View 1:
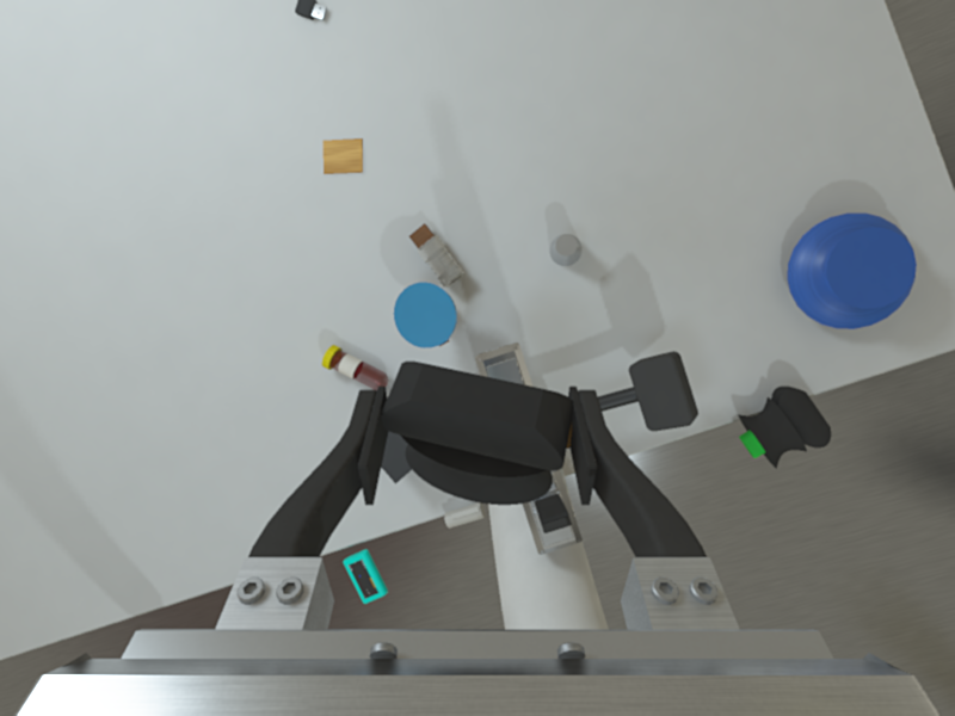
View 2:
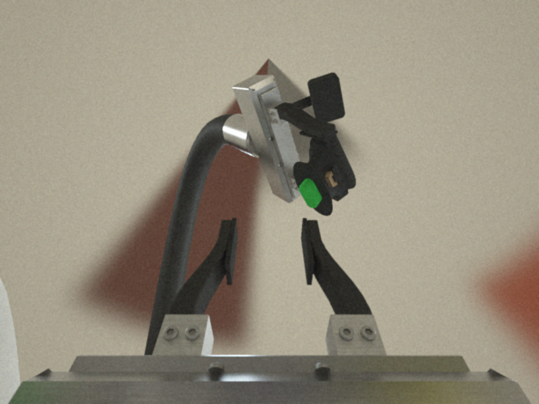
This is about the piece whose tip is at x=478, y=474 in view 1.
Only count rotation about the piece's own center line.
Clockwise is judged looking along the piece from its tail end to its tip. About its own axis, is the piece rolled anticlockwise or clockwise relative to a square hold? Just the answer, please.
Clockwise
